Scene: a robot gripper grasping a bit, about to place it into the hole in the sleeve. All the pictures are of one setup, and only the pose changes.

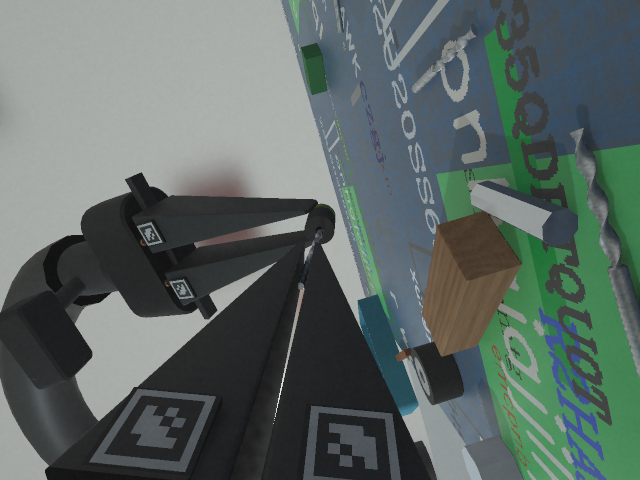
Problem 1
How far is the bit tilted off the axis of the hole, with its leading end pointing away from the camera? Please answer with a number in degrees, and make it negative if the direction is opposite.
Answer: -2
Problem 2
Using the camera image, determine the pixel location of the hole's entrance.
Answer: [319, 230]
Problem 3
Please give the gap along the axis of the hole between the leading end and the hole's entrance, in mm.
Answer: 0 mm

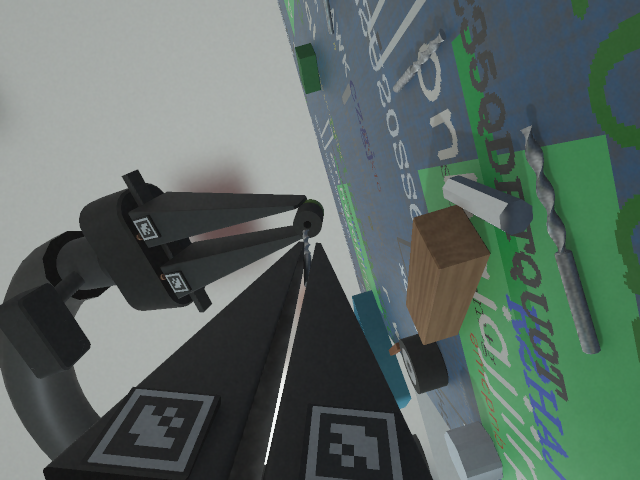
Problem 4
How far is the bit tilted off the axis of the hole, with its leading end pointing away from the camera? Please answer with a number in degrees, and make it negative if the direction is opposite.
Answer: 2
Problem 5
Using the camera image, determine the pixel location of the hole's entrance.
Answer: [307, 224]
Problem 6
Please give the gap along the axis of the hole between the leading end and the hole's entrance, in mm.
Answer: 9 mm

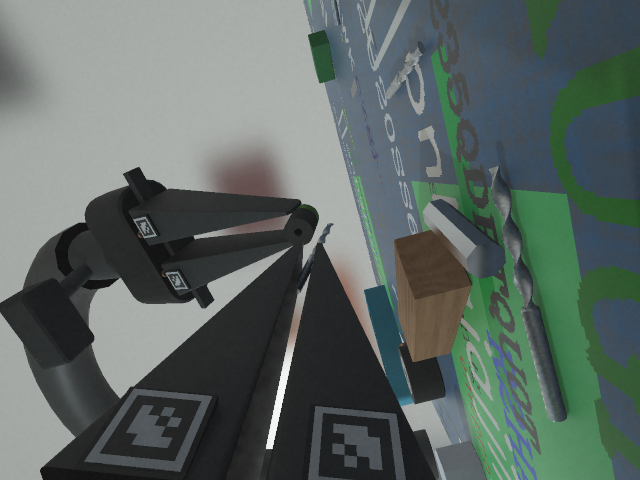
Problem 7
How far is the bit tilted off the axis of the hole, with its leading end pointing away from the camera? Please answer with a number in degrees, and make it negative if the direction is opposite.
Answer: -7
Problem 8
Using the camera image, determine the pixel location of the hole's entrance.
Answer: [298, 232]
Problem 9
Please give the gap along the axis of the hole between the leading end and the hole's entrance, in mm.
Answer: 0 mm

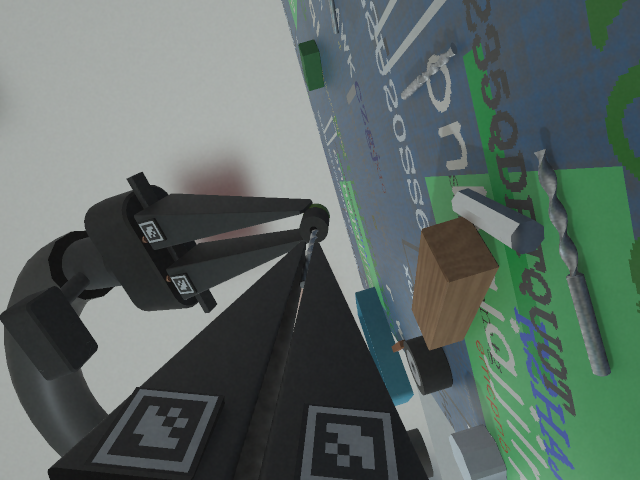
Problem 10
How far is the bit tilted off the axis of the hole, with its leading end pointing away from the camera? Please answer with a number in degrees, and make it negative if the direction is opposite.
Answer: 1
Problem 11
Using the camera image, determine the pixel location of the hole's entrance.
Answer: [313, 230]
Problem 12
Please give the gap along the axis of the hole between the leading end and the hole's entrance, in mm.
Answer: 8 mm
